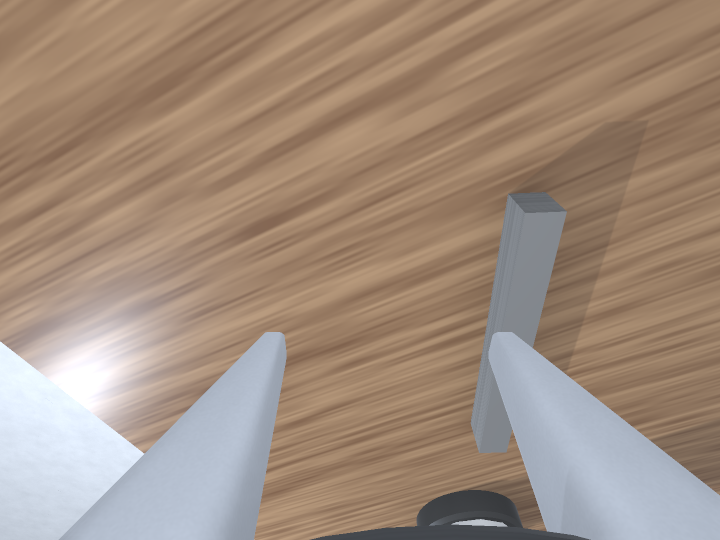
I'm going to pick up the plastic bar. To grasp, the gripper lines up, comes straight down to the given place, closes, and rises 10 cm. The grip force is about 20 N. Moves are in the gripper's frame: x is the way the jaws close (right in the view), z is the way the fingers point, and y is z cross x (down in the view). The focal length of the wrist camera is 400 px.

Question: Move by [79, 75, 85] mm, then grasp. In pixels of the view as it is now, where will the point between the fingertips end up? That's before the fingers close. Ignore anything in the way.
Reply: [506, 340]

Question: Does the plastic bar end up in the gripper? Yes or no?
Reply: Yes

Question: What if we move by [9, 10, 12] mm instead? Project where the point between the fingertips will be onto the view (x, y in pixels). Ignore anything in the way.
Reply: [409, 341]

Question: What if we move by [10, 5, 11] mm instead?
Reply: [415, 334]

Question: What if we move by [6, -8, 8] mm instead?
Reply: [406, 308]

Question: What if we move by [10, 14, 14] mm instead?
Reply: [412, 347]
